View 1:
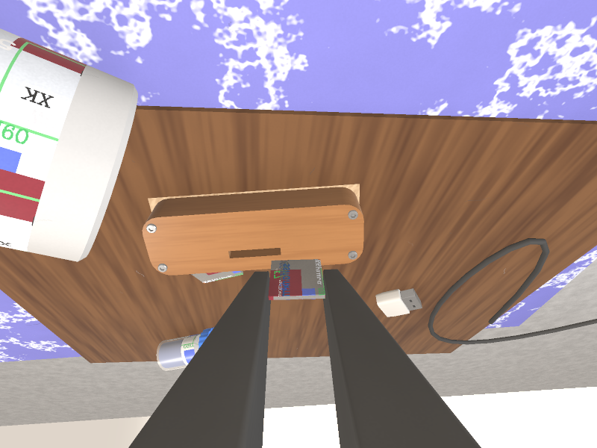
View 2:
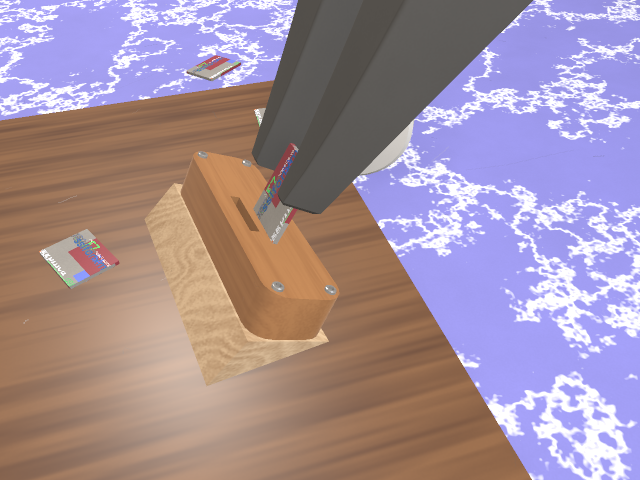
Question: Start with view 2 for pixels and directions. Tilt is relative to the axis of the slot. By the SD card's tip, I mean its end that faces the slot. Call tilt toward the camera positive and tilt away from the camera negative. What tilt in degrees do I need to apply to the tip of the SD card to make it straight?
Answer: -4°
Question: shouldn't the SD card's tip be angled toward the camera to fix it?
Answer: no
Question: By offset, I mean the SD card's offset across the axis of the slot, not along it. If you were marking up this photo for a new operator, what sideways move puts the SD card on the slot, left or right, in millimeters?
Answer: Left, 9.5 mm
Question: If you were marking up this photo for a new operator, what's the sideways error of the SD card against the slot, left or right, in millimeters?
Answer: Right, 9.5 mm
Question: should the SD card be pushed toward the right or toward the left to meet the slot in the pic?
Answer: toward the left
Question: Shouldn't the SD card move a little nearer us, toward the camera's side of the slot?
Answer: No
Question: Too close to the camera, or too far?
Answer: Too close.
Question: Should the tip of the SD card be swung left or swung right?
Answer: It should be swung right.
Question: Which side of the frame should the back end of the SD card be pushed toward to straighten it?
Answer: Left
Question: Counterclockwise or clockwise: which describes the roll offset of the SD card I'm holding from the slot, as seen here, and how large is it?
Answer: Clockwise, 2°.
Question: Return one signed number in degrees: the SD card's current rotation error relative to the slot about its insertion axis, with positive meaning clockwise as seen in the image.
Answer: 2
